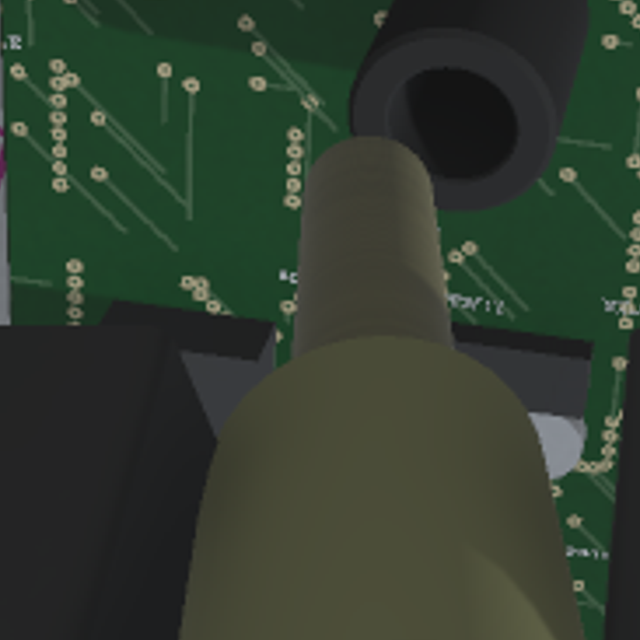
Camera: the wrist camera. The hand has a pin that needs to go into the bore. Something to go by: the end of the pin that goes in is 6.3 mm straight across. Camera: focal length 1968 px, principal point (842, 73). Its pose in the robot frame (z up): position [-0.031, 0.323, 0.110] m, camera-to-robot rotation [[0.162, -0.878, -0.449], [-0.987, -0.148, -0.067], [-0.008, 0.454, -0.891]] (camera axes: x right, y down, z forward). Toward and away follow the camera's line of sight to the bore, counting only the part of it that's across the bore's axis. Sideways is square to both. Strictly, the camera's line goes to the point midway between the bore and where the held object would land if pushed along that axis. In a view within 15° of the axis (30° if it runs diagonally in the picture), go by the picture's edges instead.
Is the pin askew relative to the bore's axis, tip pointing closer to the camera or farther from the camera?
Farther

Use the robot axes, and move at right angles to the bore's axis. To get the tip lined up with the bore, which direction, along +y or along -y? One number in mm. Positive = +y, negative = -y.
-2.7

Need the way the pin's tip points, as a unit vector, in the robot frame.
[-0.25, 0.21, -0.95]

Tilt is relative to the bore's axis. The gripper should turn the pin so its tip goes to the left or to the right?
So the tip goes to the right.

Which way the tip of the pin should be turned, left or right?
It should be turned to the right.
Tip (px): (368, 196)
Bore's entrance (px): (451, 125)
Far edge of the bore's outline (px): (430, 175)
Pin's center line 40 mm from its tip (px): (381, 588)
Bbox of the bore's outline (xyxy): [387, 69, 514, 180]
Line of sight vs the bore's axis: 31°
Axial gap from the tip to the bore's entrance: 8.0 mm
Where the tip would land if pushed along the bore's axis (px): (401, 120)
